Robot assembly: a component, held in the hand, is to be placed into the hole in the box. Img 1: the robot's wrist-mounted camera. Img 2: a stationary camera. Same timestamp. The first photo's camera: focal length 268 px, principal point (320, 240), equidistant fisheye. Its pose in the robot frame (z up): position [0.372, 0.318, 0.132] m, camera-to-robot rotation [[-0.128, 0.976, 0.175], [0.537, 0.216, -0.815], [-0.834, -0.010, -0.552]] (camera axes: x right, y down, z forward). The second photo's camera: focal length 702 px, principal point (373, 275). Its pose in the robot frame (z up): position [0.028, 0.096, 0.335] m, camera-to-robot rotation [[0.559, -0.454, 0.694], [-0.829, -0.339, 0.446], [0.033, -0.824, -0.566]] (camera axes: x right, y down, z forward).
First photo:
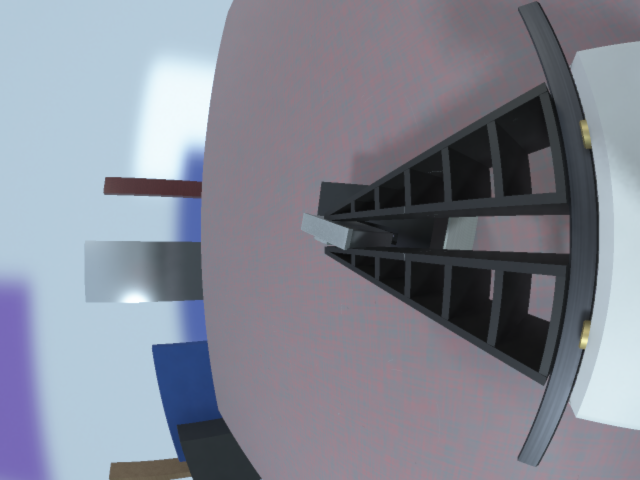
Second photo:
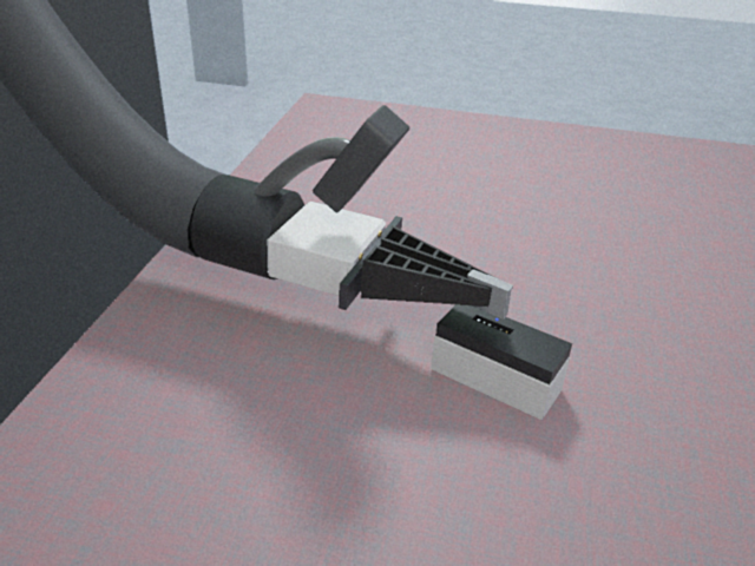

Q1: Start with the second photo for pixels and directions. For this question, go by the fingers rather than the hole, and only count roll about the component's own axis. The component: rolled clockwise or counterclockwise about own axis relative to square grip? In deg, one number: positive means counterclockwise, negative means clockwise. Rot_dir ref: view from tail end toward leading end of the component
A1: -14

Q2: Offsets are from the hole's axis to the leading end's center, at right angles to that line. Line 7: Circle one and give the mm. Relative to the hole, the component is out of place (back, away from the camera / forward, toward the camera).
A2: Back, away from the camera, 2.1 mm

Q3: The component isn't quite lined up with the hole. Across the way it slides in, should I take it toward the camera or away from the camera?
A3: toward

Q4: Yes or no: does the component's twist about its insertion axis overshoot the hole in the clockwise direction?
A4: Yes

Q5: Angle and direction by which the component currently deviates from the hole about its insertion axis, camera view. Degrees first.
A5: 2° clockwise

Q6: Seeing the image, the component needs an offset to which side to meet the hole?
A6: The right
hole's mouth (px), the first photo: (375, 231)
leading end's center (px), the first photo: (367, 233)
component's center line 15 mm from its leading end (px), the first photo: (340, 230)
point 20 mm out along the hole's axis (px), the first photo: (341, 229)
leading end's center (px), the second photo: (486, 309)
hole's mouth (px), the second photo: (492, 324)
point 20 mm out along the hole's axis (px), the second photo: (496, 300)
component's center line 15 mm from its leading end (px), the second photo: (489, 291)
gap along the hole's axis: 1.01 cm
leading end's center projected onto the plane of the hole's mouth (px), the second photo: (485, 321)
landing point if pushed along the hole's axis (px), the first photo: (383, 233)
